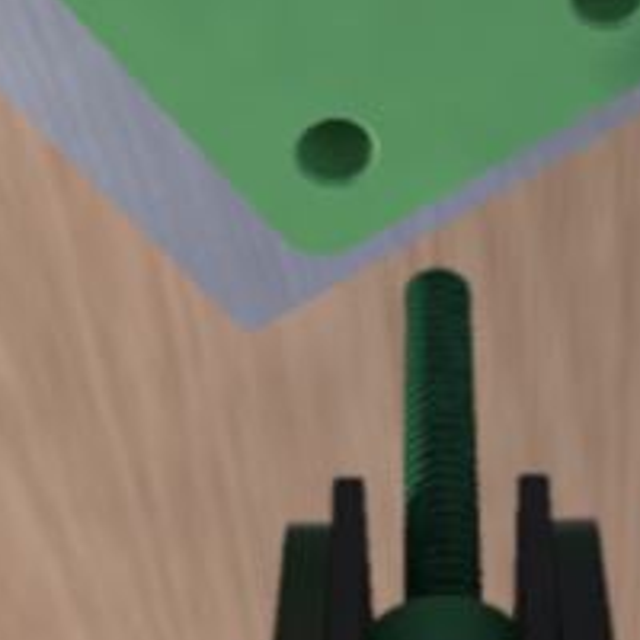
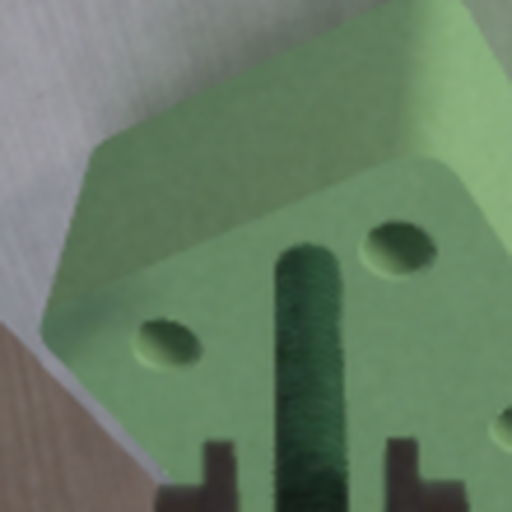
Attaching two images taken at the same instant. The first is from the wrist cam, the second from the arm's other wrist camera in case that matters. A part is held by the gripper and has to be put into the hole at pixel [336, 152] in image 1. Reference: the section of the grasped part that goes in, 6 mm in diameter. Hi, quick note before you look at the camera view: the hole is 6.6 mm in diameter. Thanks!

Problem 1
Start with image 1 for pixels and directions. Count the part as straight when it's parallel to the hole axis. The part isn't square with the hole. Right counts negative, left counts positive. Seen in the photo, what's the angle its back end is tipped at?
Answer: 6°
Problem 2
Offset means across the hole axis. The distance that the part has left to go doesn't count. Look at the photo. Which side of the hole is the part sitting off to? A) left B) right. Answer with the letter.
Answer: B
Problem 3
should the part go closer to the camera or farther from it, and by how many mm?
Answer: closer to the camera, 7.6 mm
